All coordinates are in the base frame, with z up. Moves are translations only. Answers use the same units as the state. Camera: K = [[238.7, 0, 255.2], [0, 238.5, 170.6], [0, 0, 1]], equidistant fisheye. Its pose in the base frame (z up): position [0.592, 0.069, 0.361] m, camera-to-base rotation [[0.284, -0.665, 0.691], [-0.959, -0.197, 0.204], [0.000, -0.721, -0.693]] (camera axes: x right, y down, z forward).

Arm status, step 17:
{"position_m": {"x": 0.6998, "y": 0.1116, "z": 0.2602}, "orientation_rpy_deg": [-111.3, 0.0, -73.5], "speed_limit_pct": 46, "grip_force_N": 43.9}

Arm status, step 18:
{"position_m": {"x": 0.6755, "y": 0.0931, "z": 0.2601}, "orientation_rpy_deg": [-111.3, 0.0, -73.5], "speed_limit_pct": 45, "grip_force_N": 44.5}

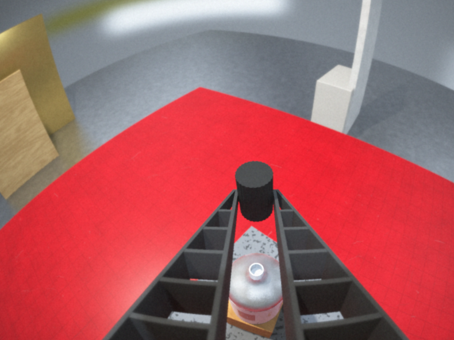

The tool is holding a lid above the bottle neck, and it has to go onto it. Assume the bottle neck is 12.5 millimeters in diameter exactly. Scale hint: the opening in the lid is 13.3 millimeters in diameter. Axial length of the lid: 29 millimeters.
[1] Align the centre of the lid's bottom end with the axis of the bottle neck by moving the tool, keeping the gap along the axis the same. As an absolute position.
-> {"x": 0.6696, "y": 0.0913, "z": 0.2601}
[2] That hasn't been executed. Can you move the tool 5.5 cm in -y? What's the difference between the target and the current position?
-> {"x": 0.0000, "y": -0.0550, "z": 0.0000}
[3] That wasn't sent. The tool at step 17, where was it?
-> {"x": 0.6998, "y": 0.1116, "z": 0.2602}
